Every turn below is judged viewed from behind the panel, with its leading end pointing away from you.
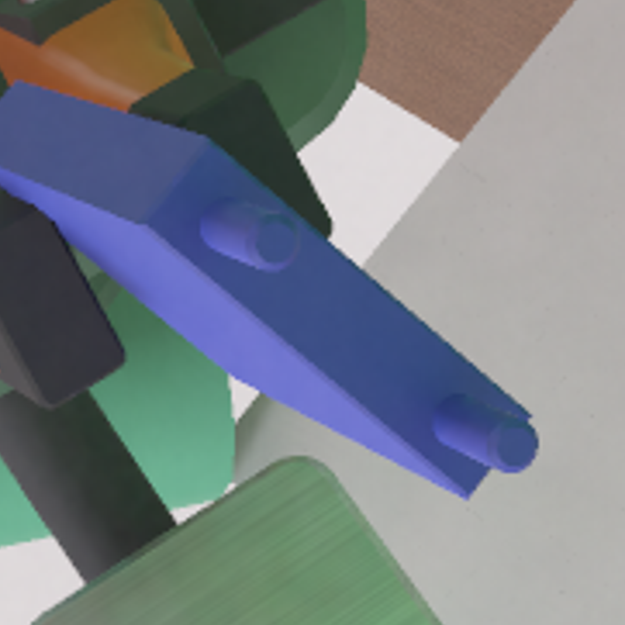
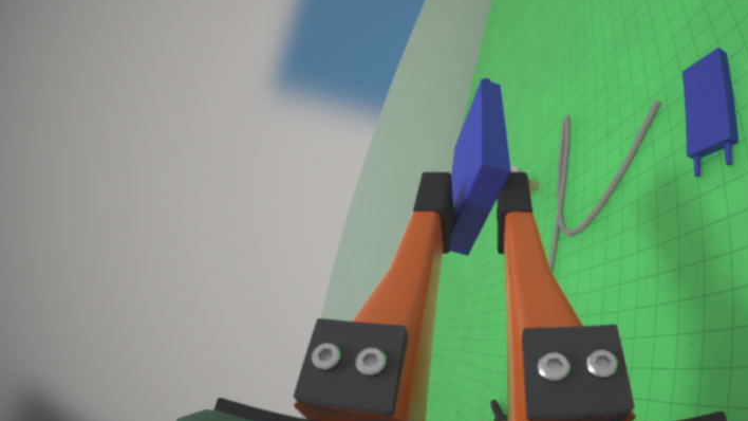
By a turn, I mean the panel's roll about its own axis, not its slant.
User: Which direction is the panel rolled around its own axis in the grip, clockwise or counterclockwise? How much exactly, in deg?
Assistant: clockwise, 21°
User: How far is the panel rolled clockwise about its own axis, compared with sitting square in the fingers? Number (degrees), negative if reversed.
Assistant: 21
